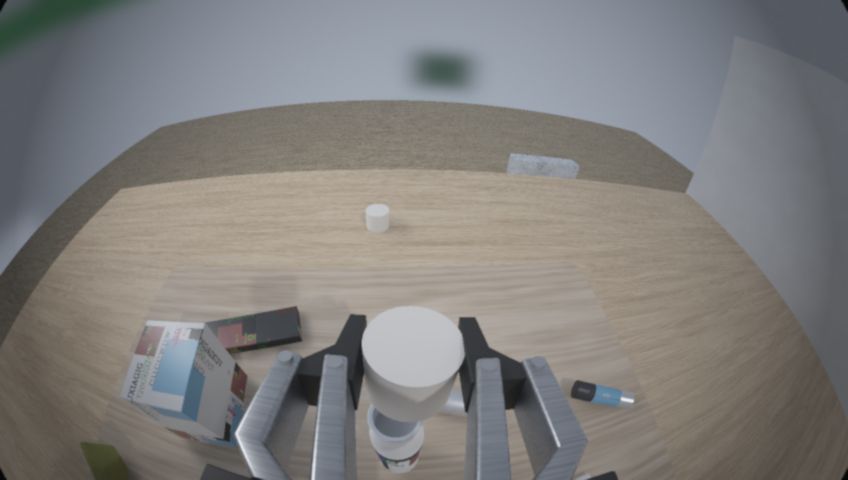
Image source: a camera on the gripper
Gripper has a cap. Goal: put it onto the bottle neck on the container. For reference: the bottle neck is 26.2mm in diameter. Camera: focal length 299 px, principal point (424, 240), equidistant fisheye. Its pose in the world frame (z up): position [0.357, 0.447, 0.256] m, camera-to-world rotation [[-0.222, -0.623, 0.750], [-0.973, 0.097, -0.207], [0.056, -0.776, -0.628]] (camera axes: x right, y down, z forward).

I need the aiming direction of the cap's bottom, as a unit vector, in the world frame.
[-0.10, 0.08, -0.99]
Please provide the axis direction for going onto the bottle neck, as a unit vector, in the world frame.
[0.00, 0.00, -1.00]
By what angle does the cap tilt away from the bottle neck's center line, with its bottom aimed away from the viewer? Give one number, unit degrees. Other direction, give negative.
-6
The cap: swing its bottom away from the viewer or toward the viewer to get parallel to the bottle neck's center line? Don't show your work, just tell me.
Away
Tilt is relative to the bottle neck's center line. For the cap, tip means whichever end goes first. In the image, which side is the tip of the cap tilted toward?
Left
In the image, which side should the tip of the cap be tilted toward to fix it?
Right
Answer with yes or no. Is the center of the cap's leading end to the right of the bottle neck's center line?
Yes
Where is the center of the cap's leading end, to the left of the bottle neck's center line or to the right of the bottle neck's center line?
Right
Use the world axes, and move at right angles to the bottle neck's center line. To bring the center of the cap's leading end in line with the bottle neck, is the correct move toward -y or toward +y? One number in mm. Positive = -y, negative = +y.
-6
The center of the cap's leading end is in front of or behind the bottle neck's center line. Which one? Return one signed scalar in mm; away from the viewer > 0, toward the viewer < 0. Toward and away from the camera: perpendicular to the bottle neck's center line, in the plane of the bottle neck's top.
+3
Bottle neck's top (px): (395, 416)
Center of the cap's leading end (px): (408, 384)
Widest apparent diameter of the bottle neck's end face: 54 px
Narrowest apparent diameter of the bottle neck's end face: 48 px
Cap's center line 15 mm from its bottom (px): (411, 363)
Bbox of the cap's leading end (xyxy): [365, 351, 450, 422]
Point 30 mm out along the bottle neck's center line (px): (393, 394)
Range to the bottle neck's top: 14.8 cm
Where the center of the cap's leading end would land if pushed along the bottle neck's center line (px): (407, 410)
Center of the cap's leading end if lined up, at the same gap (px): (393, 391)
